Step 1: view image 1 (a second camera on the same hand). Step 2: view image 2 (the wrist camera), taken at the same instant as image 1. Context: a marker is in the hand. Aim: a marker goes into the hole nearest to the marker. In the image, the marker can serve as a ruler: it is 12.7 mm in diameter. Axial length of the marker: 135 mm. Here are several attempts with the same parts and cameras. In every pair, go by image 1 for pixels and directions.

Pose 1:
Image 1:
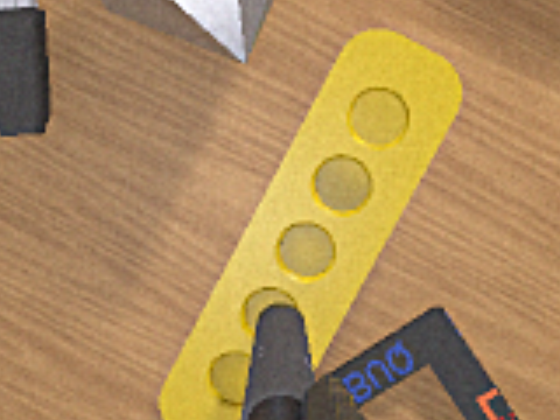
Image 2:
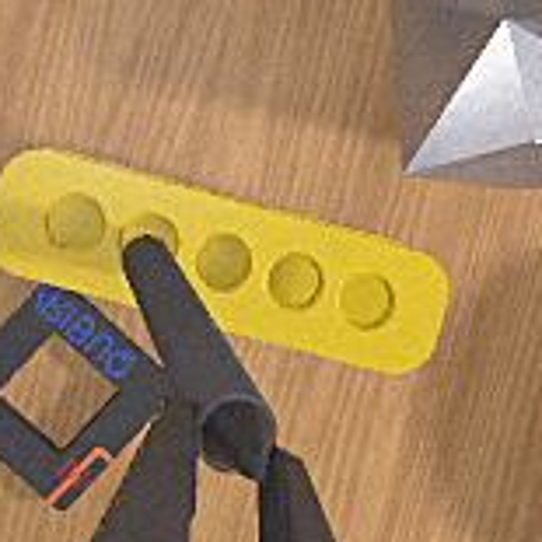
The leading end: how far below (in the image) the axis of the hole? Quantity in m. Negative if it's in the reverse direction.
+0.0016

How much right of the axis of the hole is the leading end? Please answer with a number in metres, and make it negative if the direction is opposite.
+0.0032
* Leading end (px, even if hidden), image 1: (280, 326)

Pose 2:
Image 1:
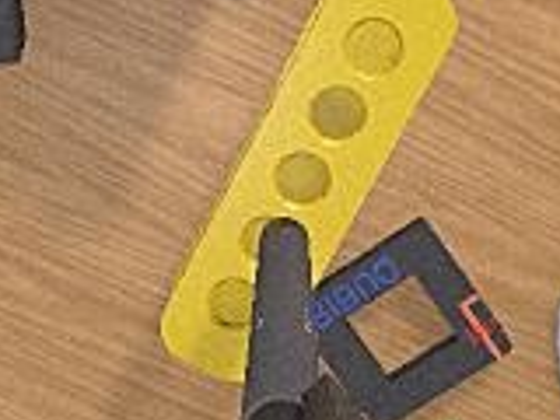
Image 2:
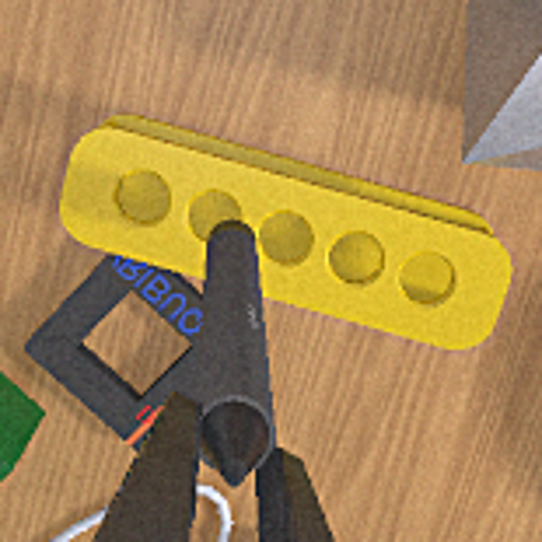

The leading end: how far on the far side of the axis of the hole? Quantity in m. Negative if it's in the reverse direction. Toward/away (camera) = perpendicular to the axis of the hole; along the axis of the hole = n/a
-0.0053

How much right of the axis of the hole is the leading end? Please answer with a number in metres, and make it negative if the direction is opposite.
+0.0042
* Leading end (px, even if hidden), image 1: (284, 240)
